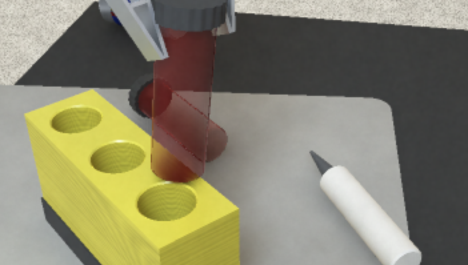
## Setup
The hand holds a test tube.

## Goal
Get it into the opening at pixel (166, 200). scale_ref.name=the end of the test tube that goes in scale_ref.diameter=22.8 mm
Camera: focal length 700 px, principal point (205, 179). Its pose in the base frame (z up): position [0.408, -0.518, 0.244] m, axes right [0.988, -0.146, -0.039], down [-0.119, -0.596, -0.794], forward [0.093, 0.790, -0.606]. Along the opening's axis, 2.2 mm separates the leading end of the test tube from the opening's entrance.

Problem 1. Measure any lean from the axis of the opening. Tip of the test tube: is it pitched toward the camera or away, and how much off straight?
Toward, 2.8°
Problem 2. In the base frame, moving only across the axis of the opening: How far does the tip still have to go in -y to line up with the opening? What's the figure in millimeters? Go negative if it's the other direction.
17.4
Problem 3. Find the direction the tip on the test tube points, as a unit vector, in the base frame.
[-0.12, -0.04, -0.99]
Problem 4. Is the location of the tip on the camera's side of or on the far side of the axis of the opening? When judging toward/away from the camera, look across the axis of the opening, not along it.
far side
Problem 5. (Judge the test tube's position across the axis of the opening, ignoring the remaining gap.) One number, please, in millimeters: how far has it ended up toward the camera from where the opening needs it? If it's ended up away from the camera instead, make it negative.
-17.7 mm
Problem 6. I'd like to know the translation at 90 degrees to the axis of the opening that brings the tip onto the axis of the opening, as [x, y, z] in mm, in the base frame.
[-6.5, -17.4, 0.0]
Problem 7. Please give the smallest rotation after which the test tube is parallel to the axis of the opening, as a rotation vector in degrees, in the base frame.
[2, -7, 0]
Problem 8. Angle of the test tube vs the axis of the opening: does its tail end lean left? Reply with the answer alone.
no
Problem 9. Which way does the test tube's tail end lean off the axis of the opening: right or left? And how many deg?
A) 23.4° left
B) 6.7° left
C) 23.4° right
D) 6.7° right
D
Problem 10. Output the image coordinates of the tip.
(177, 169)
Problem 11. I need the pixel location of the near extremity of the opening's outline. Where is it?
(168, 219)
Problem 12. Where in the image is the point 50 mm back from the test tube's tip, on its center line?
(184, 59)
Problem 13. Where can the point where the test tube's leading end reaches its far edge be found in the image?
(176, 156)
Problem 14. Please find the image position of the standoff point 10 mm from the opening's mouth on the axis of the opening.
(164, 180)
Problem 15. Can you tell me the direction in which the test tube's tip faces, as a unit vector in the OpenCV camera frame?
[-0.07, 0.83, 0.56]
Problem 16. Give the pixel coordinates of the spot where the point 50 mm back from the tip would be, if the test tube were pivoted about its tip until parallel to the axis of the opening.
(169, 62)
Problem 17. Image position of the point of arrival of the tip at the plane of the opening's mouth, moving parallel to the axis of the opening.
(177, 173)
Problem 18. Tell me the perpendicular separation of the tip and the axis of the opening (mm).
18.5 mm
